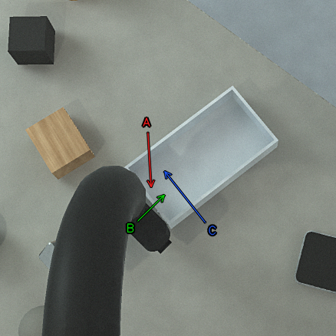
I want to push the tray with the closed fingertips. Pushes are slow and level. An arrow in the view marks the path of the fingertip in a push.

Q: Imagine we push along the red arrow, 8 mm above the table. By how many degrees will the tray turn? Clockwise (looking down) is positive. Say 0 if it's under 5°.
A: -31
